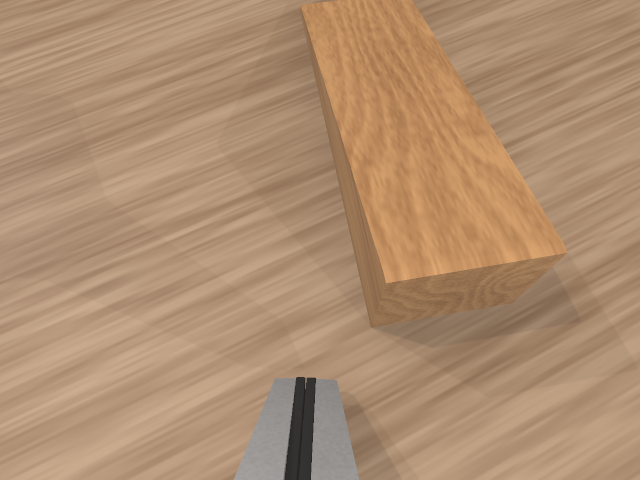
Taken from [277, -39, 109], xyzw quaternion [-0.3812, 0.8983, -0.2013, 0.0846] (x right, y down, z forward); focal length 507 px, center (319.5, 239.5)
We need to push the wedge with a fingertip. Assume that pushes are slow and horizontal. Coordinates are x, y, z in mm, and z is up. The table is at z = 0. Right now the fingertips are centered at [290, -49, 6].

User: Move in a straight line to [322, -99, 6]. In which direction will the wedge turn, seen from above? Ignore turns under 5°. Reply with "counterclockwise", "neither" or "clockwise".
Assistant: neither

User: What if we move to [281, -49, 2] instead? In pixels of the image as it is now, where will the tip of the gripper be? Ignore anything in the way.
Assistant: [337, 425]

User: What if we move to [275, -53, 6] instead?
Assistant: [377, 428]
